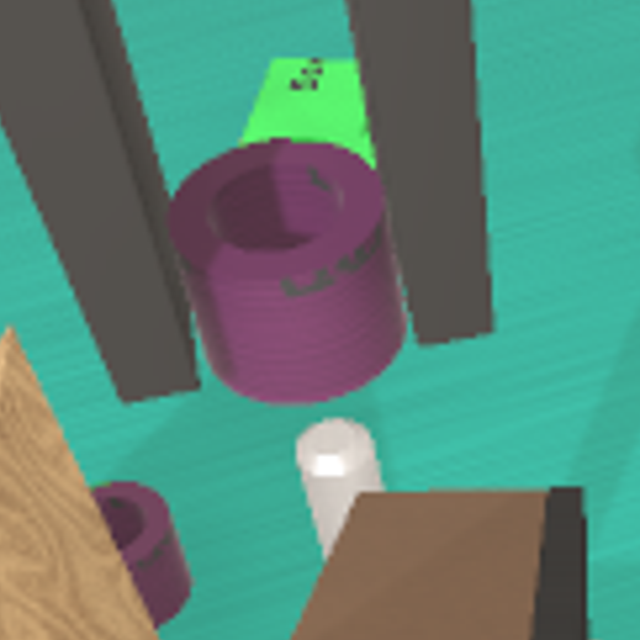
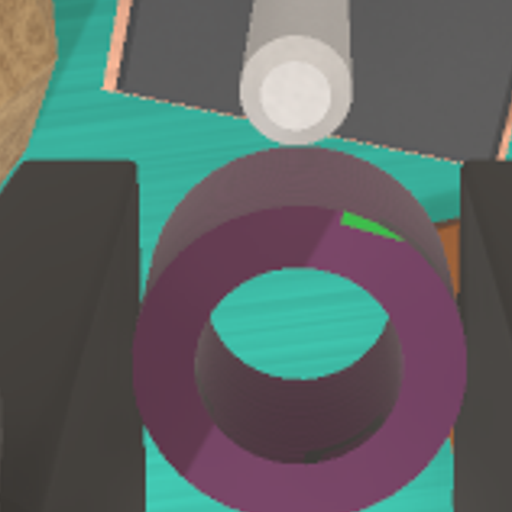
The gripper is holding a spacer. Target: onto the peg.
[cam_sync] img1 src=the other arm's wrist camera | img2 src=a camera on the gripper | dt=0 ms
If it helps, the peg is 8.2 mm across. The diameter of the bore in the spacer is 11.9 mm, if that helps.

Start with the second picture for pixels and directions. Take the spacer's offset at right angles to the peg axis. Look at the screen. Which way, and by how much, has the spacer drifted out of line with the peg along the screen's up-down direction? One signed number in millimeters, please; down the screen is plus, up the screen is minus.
+7 mm

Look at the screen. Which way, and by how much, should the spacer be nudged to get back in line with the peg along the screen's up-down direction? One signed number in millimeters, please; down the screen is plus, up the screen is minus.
-7 mm

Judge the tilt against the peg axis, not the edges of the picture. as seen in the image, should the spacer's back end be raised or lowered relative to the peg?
it should be lowered.
